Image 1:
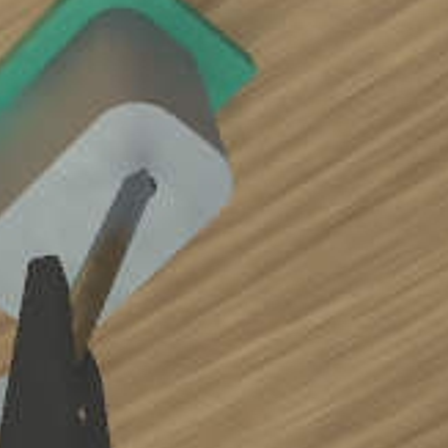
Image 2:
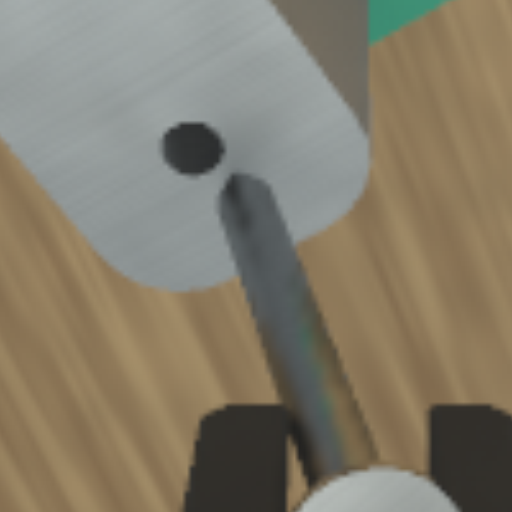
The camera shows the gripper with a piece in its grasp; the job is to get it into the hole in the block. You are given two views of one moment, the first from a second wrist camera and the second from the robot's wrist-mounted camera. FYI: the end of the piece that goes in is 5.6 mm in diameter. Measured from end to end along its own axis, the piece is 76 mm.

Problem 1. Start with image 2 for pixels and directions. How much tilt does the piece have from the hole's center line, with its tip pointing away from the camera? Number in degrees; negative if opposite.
+15
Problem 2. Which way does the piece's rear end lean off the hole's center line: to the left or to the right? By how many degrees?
right, 8 degrees
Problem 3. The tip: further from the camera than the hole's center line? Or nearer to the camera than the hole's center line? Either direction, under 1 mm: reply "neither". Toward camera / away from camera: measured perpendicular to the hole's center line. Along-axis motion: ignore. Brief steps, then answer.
Image 2: tip at (235, 174), hole at (192, 148)
Image 1: tip at (145, 169), hole at (139, 187)
Let g be the gap along the axis, d the offset away from image 2's camera, and s the offset to the right in image 2
s ≈ 4.6 mm
In image 2 it looks 2.0 mm out along the axis: 0.53 g + 0.85 d - 0.02 s = 2.0
In image 1 it looks 1.5 mm across the axis (right is positive): 1.0 d + 0.01 s = 1.5
Solving: g = 1.6 mm, d = 1.5 mm
So: further
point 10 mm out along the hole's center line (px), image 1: (144, 216)
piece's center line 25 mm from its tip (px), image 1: (118, 229)
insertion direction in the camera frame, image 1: [-0.02, -0.42, 0.91]
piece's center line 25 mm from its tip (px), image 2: (269, 266)
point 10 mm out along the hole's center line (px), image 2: (184, 203)
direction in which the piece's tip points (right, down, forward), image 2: [-0.18, -0.22, 0.96]
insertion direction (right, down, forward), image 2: [0.00, -0.44, 0.90]
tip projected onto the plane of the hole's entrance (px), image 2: (236, 166)
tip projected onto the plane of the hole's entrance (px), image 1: (144, 165)
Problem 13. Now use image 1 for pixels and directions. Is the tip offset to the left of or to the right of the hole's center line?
right
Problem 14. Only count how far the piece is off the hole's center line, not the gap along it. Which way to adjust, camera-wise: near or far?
Far.
